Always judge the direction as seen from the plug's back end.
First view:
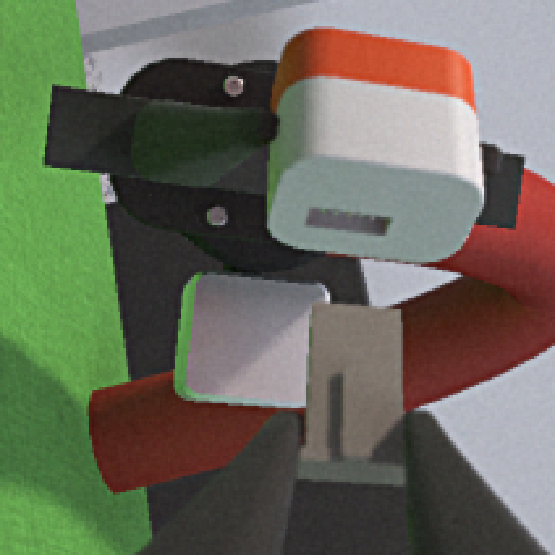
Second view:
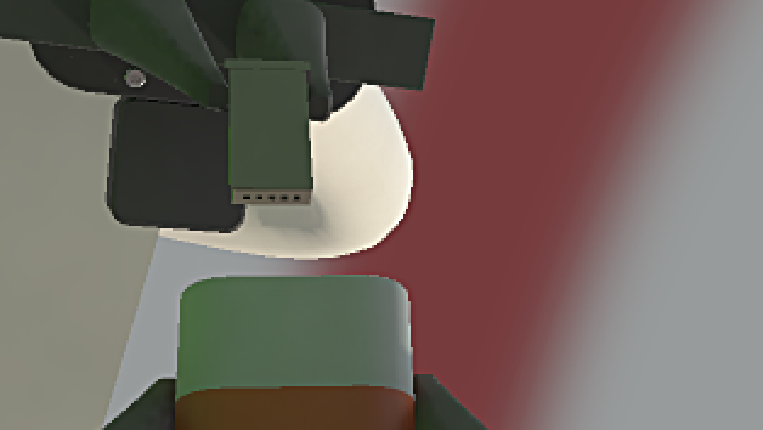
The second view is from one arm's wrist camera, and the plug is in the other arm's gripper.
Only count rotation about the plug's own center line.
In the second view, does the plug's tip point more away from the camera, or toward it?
Toward

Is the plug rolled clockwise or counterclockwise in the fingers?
Clockwise
